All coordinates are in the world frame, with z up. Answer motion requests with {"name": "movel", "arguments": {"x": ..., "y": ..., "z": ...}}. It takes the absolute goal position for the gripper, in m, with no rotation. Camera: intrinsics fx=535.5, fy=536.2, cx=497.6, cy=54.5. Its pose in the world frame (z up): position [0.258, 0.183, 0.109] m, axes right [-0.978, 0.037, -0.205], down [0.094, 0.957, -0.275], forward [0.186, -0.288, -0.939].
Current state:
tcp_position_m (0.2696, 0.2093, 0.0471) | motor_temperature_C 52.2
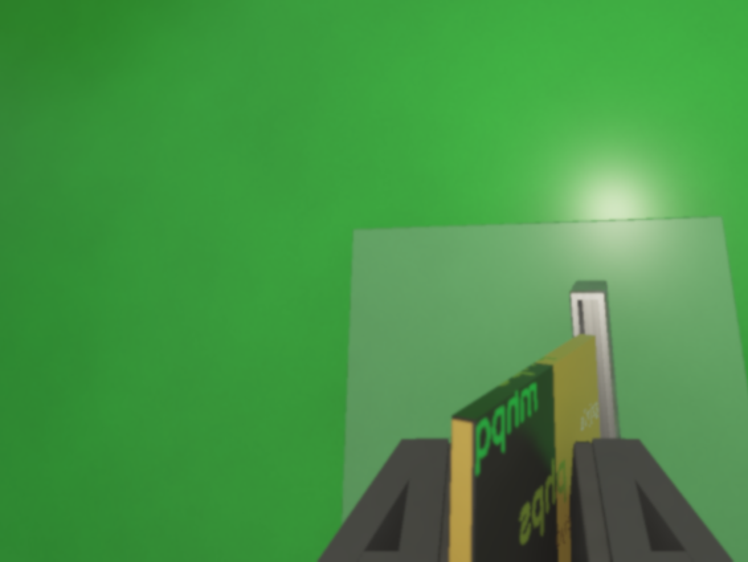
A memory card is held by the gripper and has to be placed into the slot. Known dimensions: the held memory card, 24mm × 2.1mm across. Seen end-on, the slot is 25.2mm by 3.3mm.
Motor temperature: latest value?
52.2 C
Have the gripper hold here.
{"name": "movel", "arguments": {"x": 0.2696, "y": 0.2093, "z": 0.0471}}
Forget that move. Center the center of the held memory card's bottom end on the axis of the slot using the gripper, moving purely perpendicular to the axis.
{"name": "movel", "arguments": {"x": 0.2698, "y": 0.2082, "z": 0.0471}}
